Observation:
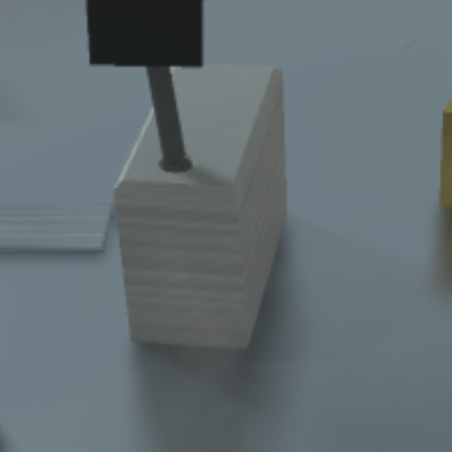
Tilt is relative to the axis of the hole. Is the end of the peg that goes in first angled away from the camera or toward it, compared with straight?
toward
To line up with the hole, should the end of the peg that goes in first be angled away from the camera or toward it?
away
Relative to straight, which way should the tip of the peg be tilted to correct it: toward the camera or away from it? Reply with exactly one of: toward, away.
away
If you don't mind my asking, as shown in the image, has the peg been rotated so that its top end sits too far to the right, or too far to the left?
Its top end sits 4.9° too far to the left.
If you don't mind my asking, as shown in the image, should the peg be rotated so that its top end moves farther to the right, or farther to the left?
Its top end should move 4.9° farther to the right.
